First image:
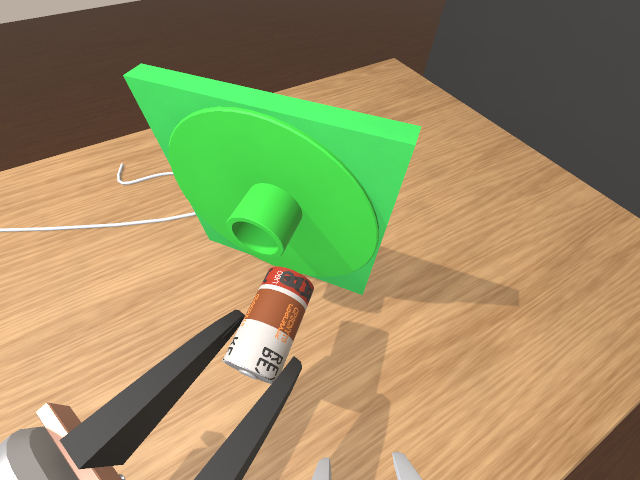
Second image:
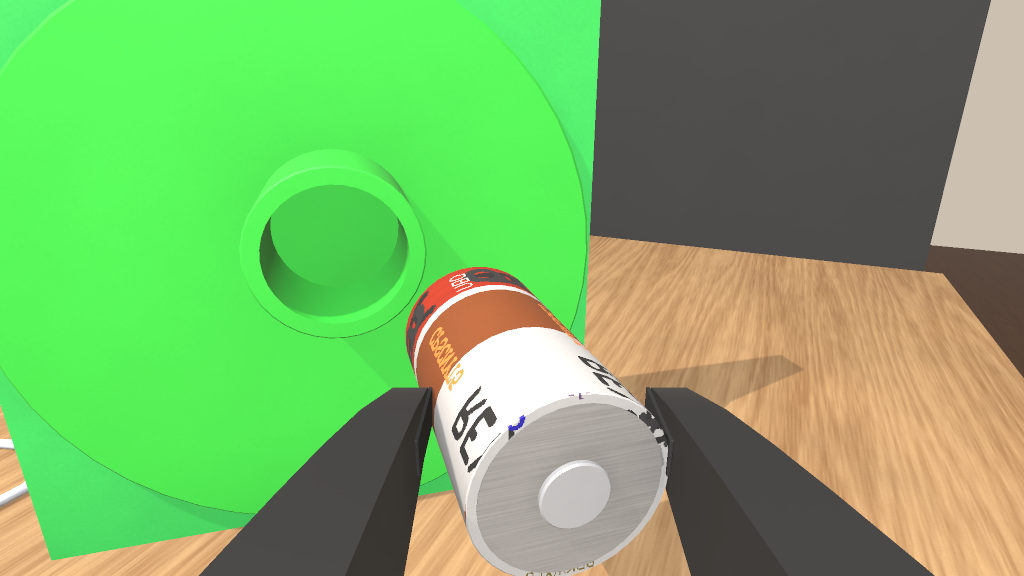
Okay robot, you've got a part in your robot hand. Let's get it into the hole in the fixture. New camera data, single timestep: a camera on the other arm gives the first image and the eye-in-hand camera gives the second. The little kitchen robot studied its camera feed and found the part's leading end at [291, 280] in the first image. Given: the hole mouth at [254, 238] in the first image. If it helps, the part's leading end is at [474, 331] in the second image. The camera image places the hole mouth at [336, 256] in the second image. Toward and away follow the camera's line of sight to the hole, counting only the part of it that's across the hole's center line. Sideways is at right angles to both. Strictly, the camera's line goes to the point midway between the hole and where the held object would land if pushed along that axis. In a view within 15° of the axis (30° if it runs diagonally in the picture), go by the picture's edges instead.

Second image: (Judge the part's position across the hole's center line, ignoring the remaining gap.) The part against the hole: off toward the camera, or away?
away
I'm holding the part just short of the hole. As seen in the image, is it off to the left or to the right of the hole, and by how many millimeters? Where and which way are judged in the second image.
To the right, 24.9 mm
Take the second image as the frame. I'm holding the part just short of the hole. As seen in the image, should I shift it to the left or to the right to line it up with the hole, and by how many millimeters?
To the left, 24.9 mm
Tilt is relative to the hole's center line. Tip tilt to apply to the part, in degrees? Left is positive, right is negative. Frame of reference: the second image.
-2°
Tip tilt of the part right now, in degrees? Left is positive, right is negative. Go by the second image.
+2°
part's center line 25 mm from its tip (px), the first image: [275, 314]
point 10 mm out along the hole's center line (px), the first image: [247, 250]
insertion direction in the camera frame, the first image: [0.37, -0.77, 0.52]
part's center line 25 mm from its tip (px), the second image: [504, 380]
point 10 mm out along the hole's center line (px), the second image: [337, 269]
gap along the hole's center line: 10.8 mm
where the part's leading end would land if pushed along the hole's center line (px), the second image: [465, 315]
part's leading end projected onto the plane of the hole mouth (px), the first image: [297, 267]
